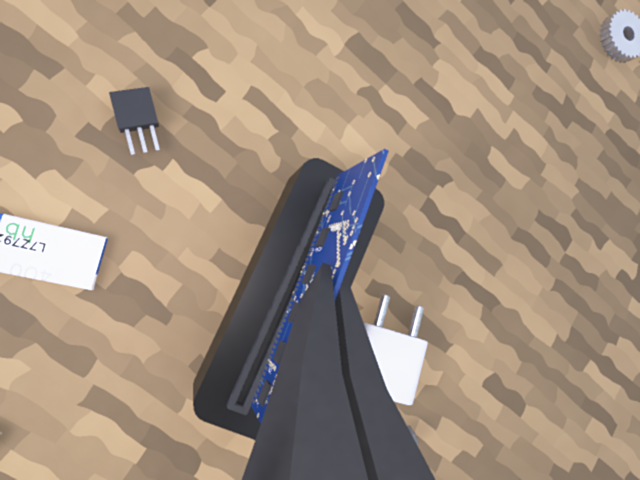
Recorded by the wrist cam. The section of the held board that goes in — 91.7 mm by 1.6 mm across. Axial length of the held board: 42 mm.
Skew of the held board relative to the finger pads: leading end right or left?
Left
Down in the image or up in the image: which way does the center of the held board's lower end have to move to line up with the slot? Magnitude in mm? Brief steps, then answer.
Leading end at (297, 285), slot at (290, 290)
Gap along the axis ≈ 8.2 mm
Pushed straight in, it lands at (293, 284)
Its miss has a component of 5.9 px up in the image
Scale that way ≈ 2.55 px/mm
Offset = 5.9 / 2.55 = 2.3 mm
Answer: Down, 2.3 mm
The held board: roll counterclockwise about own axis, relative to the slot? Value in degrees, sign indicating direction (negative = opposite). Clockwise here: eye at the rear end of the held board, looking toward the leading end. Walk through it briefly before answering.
Across its leading end, its midline runs from (255, 399) to (337, 181)
Matched to the slot, that would run from (248, 397) to (342, 184)
So it's rolled about 3° counterclockwise
Answer: 3
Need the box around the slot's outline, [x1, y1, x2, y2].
[237, 187, 338, 403]
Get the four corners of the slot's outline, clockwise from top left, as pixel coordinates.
(332, 187), (338, 191), (244, 403), (237, 401)
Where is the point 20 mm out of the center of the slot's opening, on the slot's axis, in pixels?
(303, 292)
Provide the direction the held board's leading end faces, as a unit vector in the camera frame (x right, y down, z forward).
[-0.31, 0.06, 0.95]
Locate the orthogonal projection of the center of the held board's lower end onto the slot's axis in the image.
(295, 291)
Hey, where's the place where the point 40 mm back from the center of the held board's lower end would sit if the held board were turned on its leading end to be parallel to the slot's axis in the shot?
(330, 288)
